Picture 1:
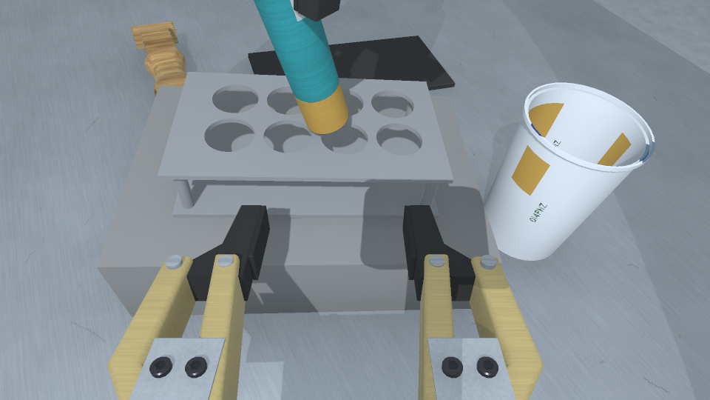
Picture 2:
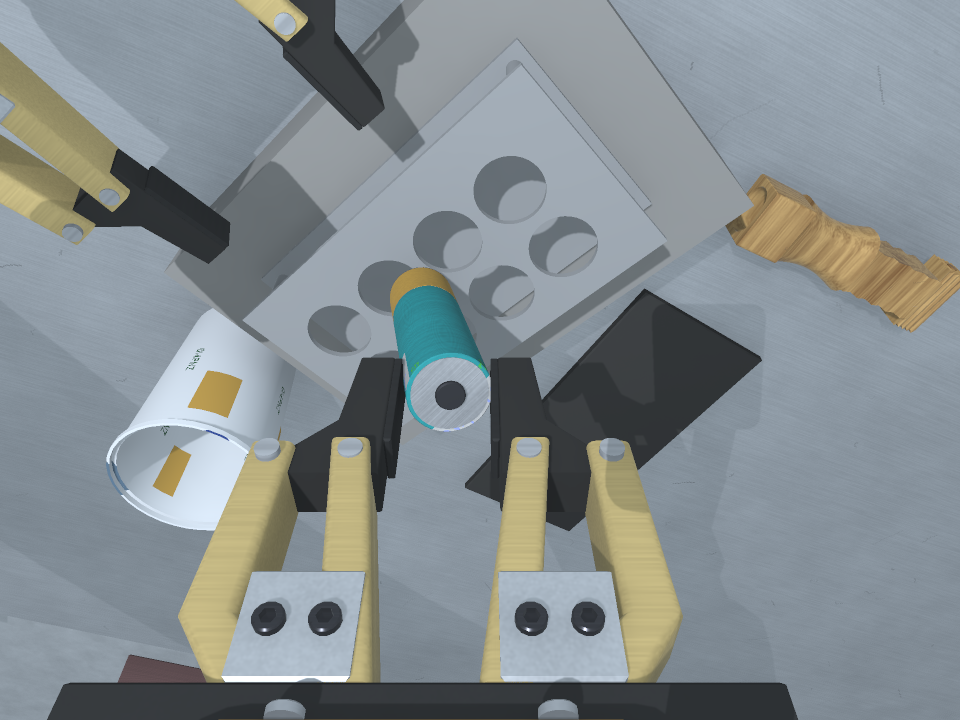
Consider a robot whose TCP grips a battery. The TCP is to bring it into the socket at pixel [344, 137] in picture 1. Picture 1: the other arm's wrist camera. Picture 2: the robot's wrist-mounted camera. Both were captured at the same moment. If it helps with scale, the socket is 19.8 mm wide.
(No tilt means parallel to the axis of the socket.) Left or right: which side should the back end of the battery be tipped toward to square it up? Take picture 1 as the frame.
Right

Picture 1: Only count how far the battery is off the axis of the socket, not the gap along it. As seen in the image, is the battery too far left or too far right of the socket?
Too far left

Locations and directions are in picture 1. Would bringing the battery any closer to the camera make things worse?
No

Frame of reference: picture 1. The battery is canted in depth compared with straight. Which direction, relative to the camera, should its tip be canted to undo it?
Toward the camera

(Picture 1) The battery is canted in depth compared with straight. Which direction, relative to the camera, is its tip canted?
Away from the camera

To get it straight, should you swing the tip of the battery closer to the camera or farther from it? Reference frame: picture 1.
closer
